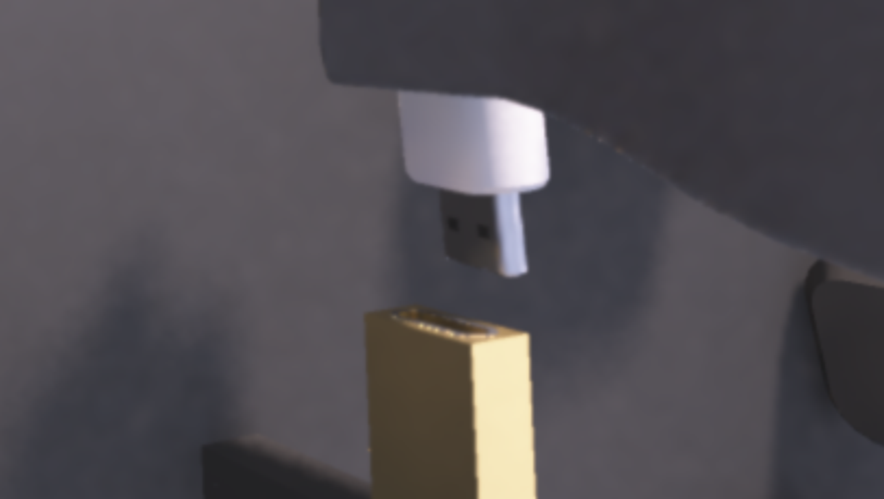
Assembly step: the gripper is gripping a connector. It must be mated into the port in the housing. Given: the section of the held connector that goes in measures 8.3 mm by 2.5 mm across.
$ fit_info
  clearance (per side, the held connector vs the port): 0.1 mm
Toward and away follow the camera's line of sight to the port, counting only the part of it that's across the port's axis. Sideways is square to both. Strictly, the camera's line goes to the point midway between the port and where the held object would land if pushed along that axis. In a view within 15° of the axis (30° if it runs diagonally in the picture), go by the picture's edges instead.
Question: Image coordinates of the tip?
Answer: [485, 265]

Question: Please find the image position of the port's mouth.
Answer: [442, 323]

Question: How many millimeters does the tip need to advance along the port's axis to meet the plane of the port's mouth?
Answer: 4.0 mm

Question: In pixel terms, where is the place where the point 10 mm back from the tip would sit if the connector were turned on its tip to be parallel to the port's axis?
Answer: [479, 142]

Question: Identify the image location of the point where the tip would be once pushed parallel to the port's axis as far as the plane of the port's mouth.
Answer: [487, 314]

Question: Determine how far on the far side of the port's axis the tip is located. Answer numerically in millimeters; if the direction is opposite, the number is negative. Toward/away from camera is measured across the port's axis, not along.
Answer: 3.7

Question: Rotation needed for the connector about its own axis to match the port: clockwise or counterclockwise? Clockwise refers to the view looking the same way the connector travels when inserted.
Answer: Counterclockwise

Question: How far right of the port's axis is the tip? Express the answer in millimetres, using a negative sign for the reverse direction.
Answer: 3.4

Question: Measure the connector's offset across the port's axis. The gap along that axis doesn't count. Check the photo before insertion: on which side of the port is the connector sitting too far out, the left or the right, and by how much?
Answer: The right, 3.4 mm

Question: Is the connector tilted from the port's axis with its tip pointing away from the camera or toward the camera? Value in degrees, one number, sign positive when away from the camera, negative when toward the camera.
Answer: 3

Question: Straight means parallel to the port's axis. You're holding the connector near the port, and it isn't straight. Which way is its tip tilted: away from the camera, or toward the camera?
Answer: away

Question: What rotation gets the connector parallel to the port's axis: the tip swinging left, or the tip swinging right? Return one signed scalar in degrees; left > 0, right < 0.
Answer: 3

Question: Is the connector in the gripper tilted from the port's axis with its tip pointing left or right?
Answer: Right
